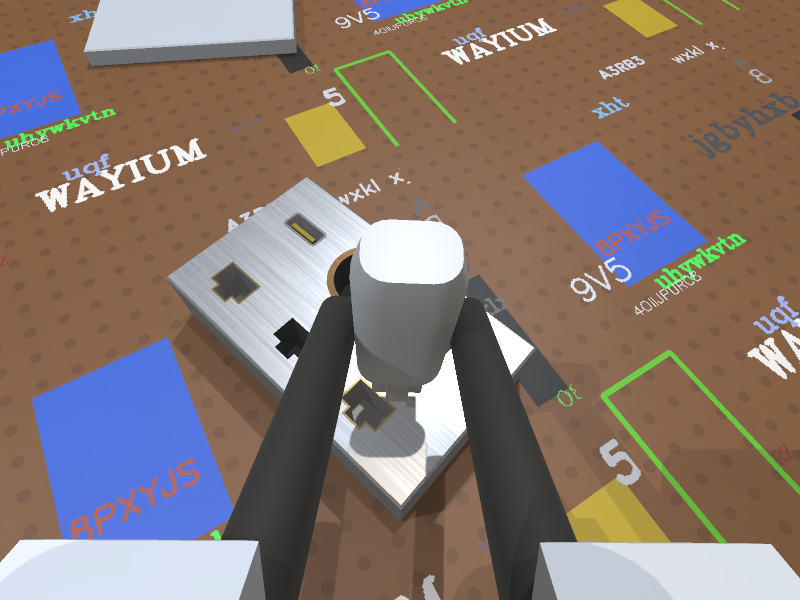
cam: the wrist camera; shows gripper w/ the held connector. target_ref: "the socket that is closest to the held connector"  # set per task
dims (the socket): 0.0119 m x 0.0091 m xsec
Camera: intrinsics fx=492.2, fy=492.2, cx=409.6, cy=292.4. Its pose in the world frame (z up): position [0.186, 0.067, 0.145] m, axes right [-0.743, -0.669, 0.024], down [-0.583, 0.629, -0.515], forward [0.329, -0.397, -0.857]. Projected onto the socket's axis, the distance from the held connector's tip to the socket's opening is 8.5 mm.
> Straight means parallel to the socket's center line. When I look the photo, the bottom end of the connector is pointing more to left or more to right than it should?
left
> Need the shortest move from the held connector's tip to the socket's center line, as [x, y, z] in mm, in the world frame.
[3.2, 7.3, 0.0]
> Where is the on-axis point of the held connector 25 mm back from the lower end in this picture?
[401, 338]
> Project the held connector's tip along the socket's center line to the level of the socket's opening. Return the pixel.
[396, 391]
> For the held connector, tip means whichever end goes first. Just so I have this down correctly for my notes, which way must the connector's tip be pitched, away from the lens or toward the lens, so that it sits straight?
Toward
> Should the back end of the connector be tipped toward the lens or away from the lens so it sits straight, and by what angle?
Away from the lens, 2.4°
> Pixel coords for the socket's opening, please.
[367, 403]
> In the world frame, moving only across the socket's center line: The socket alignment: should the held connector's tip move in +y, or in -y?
+y
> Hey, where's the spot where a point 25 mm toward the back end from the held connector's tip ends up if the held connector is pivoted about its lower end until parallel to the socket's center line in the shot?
[396, 333]
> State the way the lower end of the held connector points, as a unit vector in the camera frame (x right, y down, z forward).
[-0.06, 0.48, 0.87]
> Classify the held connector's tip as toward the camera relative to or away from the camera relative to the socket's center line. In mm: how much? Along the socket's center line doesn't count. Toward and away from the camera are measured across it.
2.6 mm away
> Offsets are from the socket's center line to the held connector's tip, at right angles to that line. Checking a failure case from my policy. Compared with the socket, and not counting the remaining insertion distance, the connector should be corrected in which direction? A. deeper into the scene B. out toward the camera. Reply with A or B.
B
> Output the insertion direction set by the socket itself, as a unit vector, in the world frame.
[0.00, 0.00, -1.00]
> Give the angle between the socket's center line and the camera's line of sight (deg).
18.6
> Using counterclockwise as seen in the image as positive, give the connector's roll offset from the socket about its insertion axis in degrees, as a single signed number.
41.8
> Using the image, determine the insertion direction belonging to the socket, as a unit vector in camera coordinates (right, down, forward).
[-0.02, 0.51, 0.86]
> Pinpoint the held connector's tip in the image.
[396, 379]
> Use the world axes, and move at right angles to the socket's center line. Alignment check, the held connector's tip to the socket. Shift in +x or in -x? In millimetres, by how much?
3.2 mm +x
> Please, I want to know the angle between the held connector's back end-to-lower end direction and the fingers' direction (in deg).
49.4
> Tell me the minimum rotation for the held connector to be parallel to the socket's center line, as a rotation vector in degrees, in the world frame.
[0, 3, 0]
